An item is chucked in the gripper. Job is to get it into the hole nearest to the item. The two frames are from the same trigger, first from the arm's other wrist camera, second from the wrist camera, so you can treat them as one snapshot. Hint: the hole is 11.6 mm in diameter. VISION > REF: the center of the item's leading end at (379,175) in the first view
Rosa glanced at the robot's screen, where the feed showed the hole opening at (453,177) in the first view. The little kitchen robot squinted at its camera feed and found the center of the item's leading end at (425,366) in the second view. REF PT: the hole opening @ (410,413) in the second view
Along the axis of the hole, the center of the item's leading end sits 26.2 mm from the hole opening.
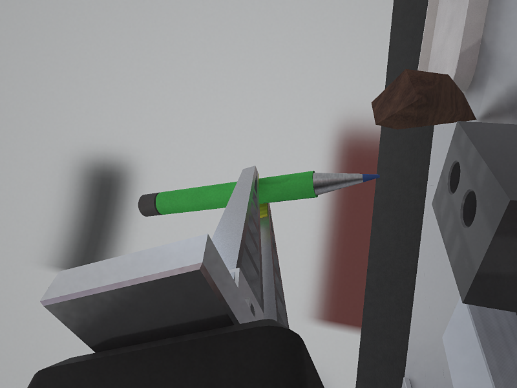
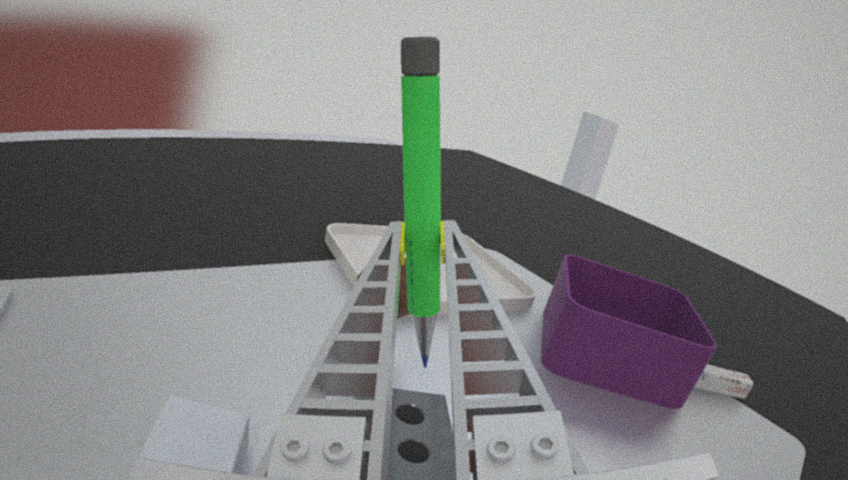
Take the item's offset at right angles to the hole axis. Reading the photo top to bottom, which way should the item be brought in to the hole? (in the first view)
Toward the top

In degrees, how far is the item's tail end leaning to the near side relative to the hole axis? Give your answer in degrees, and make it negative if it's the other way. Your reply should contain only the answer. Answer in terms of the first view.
-6

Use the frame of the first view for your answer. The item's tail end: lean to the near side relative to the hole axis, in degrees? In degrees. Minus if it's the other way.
-6

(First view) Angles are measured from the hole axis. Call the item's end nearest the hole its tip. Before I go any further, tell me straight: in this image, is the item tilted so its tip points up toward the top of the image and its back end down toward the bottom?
Yes

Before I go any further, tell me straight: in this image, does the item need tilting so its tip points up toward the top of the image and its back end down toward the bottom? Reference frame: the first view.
No

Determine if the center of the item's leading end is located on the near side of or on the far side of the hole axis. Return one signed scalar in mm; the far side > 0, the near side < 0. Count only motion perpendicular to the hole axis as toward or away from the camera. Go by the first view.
-2.3

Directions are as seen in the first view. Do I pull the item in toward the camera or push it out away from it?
Push it out away from the camera, 2.3 mm.

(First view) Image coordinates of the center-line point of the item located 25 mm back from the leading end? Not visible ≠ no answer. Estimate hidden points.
(315,184)

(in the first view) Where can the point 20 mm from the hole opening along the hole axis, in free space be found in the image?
(396,172)

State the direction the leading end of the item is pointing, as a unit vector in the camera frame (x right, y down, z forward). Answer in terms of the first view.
[0.93, -0.12, -0.34]

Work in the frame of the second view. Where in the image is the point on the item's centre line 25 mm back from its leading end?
(424,308)

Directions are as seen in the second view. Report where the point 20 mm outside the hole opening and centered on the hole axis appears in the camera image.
(422,375)

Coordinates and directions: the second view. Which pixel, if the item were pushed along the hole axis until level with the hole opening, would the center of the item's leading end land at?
(409,418)

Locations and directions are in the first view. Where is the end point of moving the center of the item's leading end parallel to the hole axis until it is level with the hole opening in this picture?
(455,183)
